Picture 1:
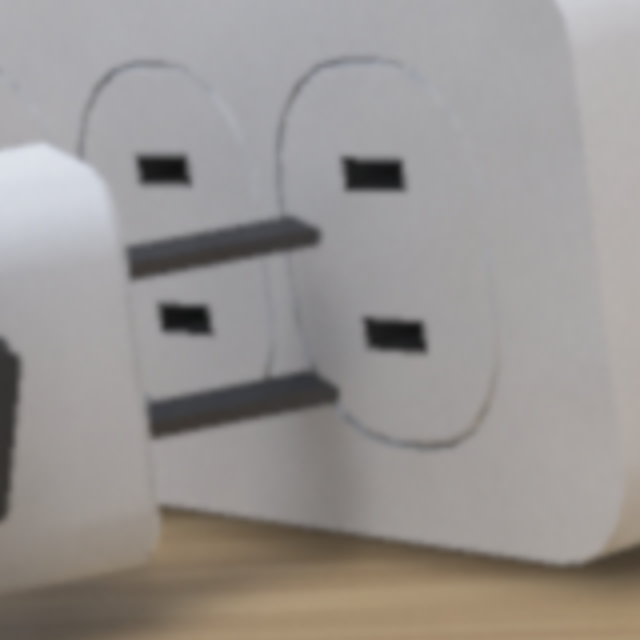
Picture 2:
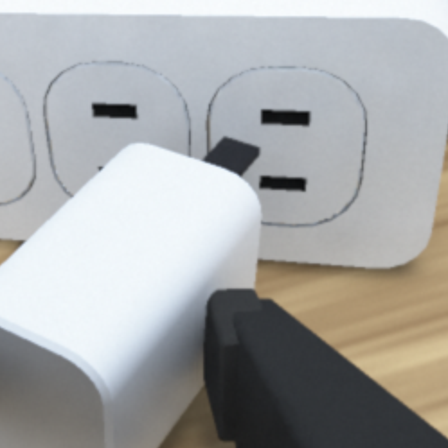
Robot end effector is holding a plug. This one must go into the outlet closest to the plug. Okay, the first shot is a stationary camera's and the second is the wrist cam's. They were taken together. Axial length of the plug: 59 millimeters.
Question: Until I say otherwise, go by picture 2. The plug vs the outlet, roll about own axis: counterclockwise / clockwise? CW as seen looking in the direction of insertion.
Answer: clockwise
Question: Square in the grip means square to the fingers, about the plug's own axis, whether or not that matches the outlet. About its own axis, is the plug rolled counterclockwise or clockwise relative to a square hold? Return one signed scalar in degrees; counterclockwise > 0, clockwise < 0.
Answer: 1
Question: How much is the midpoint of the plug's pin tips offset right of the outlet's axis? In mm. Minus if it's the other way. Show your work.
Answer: Tip at (240, 176), outlet at (284, 151)
Gap along the axis ≈ 1.8 mm
Pushed straight in, it lands at (241, 169)
Its miss has a component of 38.7 px left
Scale that way ≈ 6.26 px/mm
Offset = 38.7 / 6.26 = 6.2 mm
Answer: -6.2
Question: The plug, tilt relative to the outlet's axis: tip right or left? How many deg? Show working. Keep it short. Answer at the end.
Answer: Tip at (240, 176)
50 mm back along its center line: (69, 373)
If it were straight, that would be at (195, 406)
The difference has a component of 132.1 px left
At about 7.82 px/mm, that's 132.1 / 7.82 = 16.9 mm
Its rear end leans asin(16.9 / 50) = 20° that way, so its tip points right
Answer: right, 20 degrees
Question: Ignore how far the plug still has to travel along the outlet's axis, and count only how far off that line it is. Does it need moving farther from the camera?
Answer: No.
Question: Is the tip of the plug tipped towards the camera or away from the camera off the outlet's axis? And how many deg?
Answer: towards, 2 degrees
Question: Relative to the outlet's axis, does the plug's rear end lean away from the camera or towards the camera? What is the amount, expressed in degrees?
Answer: away, 2 degrees
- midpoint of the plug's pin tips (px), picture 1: (318, 307)
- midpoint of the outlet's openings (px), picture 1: (384, 255)
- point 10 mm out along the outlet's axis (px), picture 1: (284, 282)
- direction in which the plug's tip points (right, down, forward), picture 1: [0.95, -0.19, 0.24]
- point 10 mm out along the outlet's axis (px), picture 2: (278, 187)
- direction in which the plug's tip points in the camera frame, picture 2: [0.56, -0.56, 0.61]
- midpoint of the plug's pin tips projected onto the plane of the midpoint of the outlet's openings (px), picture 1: (336, 302)
